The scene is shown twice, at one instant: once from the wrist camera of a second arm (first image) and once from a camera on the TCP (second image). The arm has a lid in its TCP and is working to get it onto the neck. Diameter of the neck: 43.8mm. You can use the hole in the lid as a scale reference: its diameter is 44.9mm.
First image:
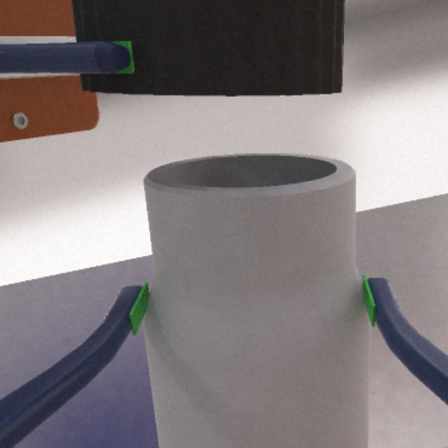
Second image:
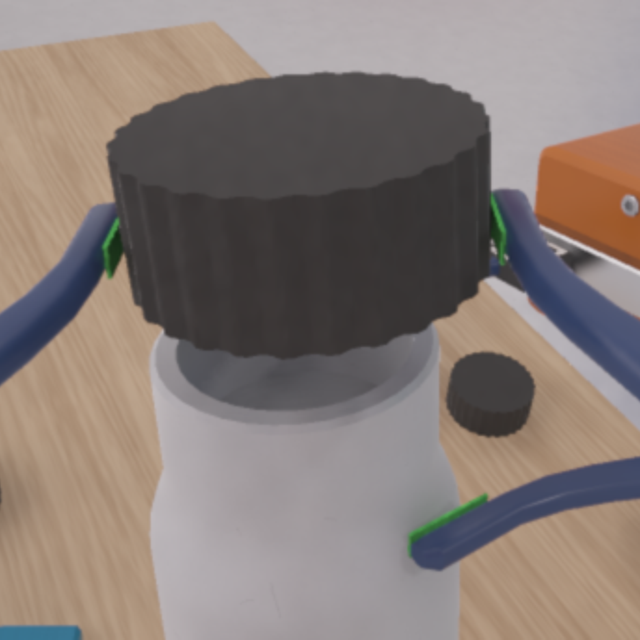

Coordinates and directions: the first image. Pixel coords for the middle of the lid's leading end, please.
(215, 89)
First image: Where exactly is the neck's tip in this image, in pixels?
(250, 169)
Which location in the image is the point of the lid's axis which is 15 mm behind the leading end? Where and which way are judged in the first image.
(212, 6)
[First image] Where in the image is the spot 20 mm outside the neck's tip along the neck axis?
(245, 67)
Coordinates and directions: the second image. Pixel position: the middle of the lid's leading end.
(313, 260)
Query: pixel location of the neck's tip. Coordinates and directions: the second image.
(295, 338)
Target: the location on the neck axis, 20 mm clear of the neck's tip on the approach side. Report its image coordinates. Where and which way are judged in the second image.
(287, 220)
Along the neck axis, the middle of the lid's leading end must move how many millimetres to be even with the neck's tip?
15.9 mm
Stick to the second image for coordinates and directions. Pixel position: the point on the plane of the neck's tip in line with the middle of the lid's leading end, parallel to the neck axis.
(319, 355)
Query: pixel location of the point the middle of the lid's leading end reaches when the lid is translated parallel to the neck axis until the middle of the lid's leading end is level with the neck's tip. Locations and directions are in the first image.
(221, 170)
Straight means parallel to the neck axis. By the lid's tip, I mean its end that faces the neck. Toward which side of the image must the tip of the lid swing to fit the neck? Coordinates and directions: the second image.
Left
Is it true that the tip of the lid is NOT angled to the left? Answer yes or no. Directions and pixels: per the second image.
yes
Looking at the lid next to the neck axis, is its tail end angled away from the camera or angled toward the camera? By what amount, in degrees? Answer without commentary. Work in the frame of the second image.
Away, 1 degree
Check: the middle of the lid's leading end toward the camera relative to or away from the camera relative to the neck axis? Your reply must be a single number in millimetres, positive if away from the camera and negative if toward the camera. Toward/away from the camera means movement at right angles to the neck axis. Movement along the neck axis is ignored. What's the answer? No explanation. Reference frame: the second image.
-5.1
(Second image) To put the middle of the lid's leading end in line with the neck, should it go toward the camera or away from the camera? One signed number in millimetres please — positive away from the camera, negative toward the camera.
5.1
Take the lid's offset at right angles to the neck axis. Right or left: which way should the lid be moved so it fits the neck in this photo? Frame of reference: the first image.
right
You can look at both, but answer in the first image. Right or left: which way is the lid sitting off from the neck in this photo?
left
